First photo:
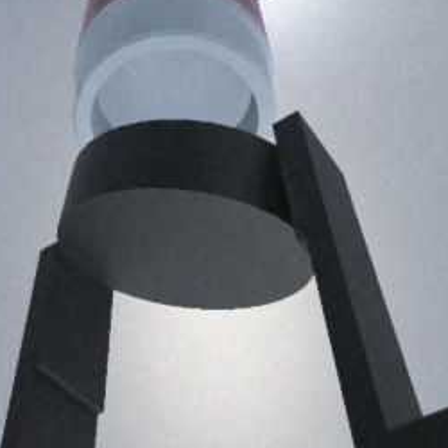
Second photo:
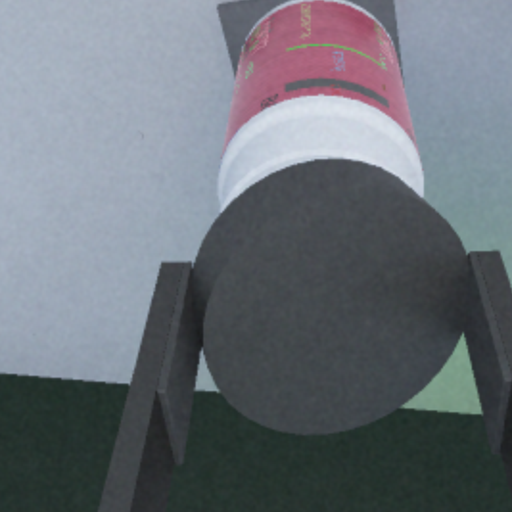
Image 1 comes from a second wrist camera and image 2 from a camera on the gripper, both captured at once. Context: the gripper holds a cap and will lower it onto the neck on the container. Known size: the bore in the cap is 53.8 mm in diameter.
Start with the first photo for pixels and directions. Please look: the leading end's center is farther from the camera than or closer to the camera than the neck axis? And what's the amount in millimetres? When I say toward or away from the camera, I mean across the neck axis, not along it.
farther, 4.9 mm

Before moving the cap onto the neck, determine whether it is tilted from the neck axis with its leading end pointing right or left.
right

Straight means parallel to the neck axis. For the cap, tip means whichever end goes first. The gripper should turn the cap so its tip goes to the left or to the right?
So the tip goes to the left.

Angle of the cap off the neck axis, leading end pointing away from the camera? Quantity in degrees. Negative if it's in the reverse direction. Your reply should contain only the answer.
-18.2

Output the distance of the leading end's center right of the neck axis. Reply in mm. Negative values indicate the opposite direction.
3.9

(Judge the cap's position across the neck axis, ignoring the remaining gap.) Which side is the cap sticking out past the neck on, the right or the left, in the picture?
right

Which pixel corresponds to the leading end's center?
(193, 192)

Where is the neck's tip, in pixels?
(174, 123)

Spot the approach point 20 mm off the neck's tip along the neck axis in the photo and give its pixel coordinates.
(175, 172)

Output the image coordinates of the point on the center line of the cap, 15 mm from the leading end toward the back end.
(185, 250)

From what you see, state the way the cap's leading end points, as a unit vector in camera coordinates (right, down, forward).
[0.13, -0.80, 0.59]

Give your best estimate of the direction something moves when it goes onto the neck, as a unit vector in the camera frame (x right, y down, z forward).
[-0.01, -0.57, 0.82]

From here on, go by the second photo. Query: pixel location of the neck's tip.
(322, 241)

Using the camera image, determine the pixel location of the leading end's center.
(319, 279)

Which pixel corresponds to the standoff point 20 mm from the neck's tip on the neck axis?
(323, 296)

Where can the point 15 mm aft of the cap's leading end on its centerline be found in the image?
(341, 315)

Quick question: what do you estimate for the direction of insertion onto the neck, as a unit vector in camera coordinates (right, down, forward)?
[-0.02, -0.58, 0.82]

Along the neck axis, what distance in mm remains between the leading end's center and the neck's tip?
21.4 mm

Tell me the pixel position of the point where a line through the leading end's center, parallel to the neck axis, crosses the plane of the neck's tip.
(318, 220)

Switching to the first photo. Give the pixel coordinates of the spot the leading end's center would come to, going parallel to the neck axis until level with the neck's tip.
(190, 138)

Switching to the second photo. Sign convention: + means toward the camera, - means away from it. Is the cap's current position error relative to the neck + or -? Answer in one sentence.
The error is +.

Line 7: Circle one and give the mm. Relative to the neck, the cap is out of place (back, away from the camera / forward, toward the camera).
Forward, toward the camera, 6.3 mm
